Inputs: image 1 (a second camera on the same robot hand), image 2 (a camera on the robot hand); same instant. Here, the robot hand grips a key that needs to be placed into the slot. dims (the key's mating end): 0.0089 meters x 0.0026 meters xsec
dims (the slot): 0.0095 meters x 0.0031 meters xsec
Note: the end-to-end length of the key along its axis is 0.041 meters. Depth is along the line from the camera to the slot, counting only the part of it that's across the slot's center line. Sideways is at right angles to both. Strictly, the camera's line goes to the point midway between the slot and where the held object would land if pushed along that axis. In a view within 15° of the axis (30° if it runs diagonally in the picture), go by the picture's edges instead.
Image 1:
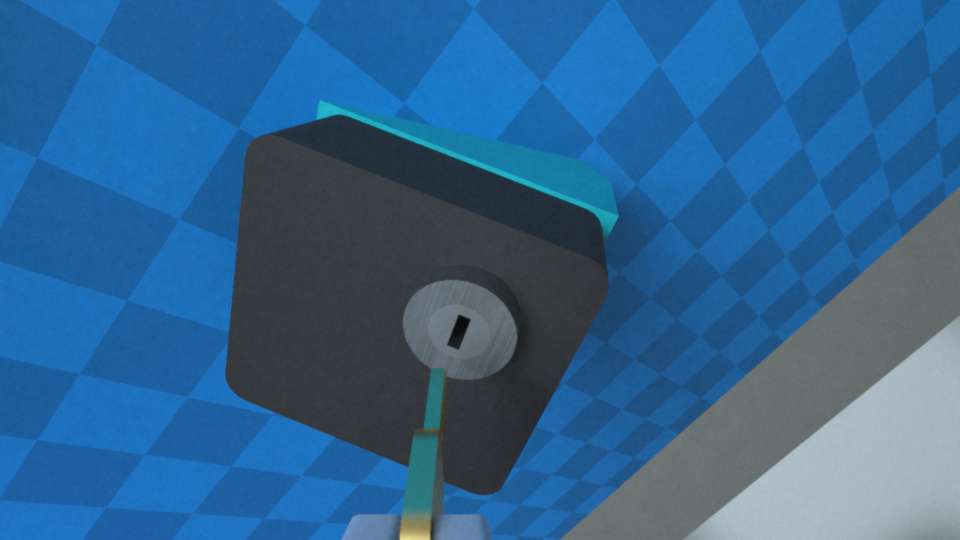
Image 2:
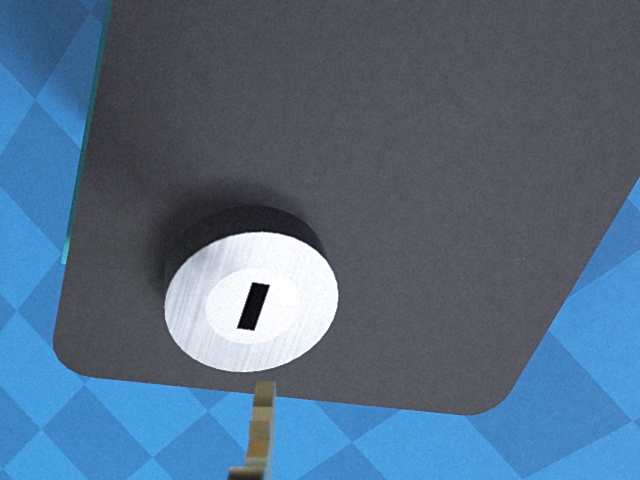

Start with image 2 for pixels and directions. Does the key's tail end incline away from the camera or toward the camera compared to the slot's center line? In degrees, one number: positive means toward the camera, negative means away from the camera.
5
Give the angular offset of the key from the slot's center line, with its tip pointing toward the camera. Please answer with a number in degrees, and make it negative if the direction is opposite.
-5
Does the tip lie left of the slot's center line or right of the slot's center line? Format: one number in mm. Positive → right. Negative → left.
-0.3
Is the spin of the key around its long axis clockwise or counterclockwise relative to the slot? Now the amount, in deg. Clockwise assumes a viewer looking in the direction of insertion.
18° counterclockwise
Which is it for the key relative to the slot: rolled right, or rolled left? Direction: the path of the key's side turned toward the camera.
Left
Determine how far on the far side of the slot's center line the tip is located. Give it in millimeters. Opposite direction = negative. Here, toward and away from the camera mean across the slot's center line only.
0.9
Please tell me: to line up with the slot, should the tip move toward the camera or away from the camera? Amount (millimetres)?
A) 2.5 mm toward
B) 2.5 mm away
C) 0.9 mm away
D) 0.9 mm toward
D
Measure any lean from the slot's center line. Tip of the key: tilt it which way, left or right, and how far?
11° to the left
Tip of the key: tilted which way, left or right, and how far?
11° to the right
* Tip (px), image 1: [440, 375]
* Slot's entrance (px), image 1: [458, 332]
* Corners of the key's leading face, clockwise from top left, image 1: [433, 370], [446, 370], [446, 380], [433, 380]
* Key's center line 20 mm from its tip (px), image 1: [431, 458]
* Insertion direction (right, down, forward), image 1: [0.19, -0.42, 0.89]
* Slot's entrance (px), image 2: [253, 306]
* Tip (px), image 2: [266, 388]
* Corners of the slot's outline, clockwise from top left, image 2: [251, 281], [271, 284], [254, 331], [235, 328]
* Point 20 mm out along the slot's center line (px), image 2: [270, 397]
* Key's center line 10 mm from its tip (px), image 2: [260, 442]
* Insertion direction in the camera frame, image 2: [-0.19, -0.53, 0.83]
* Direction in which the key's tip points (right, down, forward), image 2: [0.00, -0.48, 0.88]
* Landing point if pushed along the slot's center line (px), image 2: [252, 311]
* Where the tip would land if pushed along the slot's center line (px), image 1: [459, 329]
